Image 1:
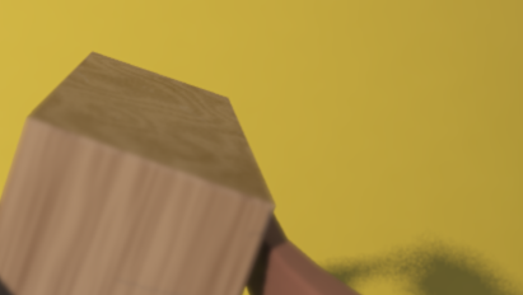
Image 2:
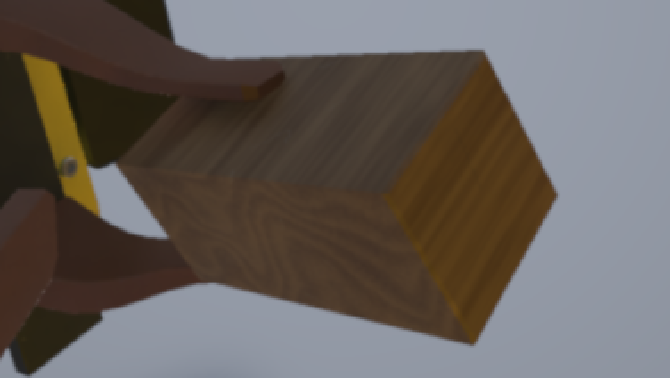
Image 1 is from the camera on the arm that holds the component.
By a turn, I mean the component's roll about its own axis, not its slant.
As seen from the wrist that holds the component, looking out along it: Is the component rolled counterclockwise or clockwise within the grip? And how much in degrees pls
Clockwise, 17.1°
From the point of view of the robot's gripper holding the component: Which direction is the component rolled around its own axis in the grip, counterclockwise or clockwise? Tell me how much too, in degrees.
Clockwise, 17.1°
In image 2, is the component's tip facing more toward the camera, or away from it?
Toward
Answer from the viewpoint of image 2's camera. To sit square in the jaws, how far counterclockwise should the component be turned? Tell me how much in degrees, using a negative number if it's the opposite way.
-17.1
